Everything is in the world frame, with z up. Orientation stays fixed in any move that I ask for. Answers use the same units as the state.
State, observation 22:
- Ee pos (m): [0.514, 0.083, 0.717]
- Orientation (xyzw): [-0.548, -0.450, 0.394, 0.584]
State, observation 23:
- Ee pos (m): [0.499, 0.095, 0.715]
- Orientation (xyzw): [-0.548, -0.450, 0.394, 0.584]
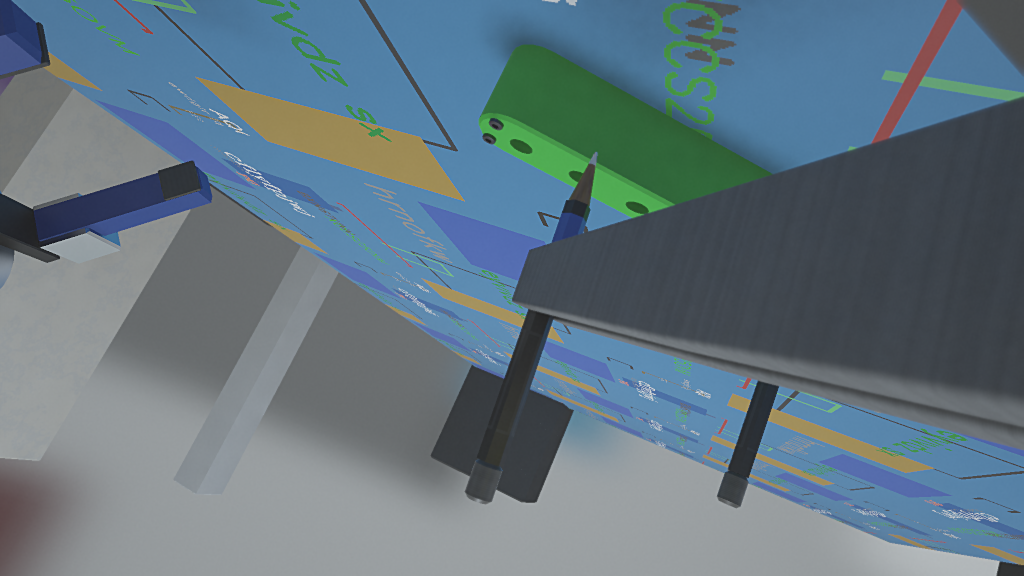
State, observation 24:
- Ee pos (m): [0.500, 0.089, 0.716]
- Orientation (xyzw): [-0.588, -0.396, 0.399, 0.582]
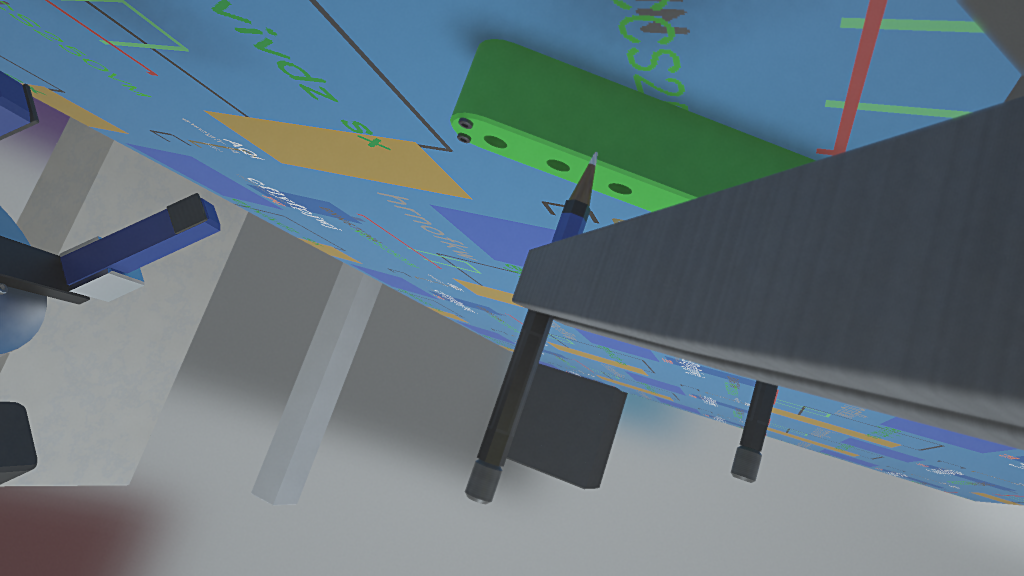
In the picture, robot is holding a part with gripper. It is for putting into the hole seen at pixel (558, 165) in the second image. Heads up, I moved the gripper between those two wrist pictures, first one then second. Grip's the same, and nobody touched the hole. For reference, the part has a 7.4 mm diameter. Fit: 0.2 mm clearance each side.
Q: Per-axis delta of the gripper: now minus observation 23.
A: [0.001, -0.006, 0.001]

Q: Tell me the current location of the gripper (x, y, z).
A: [0.500, 0.089, 0.716]

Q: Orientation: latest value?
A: [-0.588, -0.396, 0.399, 0.582]

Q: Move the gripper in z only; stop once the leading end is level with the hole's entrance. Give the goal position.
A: [0.500, 0.089, 0.715]

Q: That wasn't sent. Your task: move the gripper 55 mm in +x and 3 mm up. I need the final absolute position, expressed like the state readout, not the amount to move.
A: [0.555, 0.089, 0.719]
